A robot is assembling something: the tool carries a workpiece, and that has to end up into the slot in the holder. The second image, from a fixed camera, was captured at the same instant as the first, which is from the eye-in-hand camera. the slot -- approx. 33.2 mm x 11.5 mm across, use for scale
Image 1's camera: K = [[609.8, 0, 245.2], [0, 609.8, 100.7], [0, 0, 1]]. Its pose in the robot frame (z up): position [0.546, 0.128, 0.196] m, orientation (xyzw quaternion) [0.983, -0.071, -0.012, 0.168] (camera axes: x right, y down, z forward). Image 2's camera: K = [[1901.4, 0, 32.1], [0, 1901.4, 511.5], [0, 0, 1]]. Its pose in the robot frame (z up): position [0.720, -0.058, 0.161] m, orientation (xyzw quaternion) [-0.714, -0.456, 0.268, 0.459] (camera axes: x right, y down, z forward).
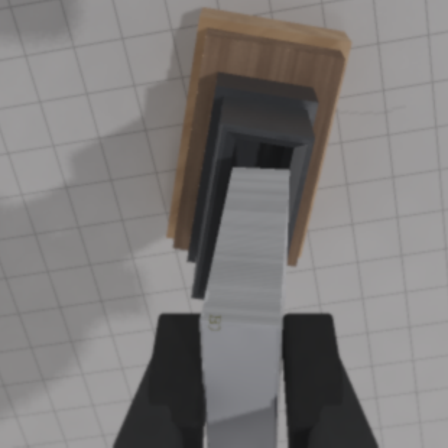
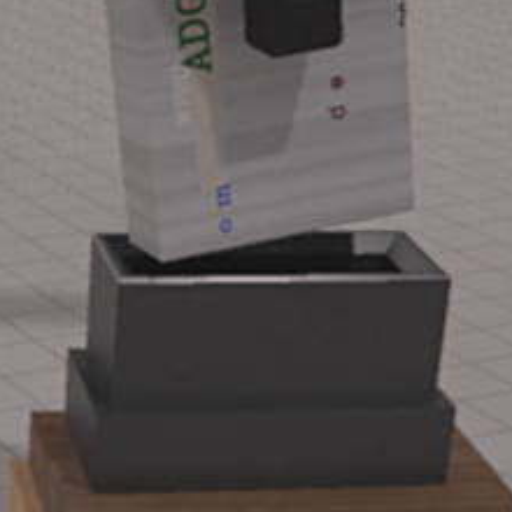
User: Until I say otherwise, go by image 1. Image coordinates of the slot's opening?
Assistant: (249, 223)
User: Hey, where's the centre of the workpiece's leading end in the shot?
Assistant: (260, 237)
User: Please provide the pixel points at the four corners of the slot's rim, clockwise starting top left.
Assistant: (235, 142), (295, 152), (263, 296), (208, 288)
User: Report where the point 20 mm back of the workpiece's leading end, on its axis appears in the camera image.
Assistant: (251, 317)
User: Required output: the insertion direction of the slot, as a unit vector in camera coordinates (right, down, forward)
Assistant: [0.00, -0.33, 0.94]
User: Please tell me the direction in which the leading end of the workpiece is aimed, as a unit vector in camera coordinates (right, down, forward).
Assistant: [0.10, -0.45, 0.89]
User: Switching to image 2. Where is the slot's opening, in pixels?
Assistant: (268, 253)
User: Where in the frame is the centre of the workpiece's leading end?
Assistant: (271, 227)
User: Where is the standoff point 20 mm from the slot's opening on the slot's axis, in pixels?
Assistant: (283, 86)
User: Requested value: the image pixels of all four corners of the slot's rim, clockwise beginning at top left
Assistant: (122, 239), (387, 237), (416, 267), (140, 270)
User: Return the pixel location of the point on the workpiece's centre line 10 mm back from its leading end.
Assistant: (265, 143)
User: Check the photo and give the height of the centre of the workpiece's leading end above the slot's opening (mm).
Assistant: 3.9
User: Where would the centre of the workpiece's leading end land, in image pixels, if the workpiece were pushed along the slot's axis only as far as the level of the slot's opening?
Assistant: (268, 259)
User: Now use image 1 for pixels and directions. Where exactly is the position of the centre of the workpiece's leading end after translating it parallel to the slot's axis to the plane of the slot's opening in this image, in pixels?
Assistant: (260, 227)
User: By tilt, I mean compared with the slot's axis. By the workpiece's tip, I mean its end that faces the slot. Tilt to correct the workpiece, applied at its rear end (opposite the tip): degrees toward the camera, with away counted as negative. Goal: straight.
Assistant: 7.4°
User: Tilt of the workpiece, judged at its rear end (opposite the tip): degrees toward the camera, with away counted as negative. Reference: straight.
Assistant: -7.4°
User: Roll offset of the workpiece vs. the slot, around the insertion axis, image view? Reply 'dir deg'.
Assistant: ccw 9.9
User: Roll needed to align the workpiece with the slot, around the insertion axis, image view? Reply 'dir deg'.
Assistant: cw 9.9
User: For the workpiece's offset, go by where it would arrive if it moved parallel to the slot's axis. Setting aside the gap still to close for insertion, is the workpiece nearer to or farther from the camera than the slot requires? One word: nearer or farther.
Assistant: farther
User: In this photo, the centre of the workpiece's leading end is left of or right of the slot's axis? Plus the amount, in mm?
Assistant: 2.0 mm right
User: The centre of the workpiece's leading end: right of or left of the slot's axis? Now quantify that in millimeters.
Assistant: 2.0 mm right
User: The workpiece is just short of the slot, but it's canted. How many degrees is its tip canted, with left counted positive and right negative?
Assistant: -5.9°
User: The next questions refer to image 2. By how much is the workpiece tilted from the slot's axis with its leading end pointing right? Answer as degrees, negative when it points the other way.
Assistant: 9.3
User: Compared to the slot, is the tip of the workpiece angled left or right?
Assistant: Right.
